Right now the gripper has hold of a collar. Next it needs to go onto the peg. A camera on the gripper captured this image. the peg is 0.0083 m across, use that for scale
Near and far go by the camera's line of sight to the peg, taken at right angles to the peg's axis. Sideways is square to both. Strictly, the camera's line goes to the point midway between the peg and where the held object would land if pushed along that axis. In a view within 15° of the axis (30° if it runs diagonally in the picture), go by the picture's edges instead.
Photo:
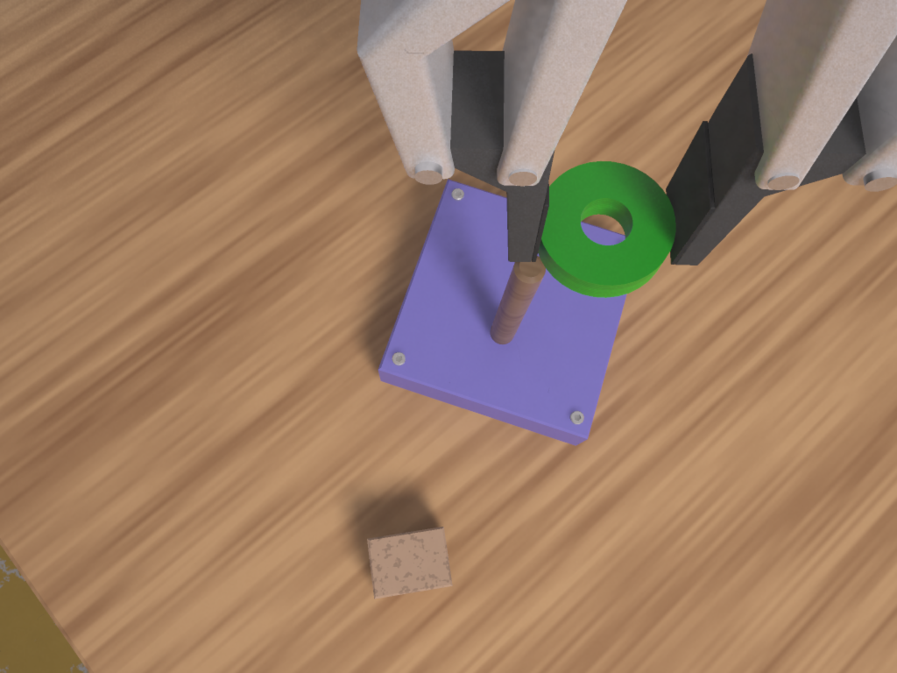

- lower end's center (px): [600, 236]
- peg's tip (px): [530, 266]
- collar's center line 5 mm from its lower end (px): [604, 226]
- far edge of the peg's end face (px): [535, 257]
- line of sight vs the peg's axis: 23°
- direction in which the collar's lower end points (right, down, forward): [0.03, 0.29, 0.96]
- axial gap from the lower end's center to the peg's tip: 24.7 mm
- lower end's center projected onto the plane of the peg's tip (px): [575, 276]

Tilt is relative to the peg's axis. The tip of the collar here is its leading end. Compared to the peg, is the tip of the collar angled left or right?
Right.

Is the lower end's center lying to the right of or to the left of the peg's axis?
right

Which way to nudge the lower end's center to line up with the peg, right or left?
left
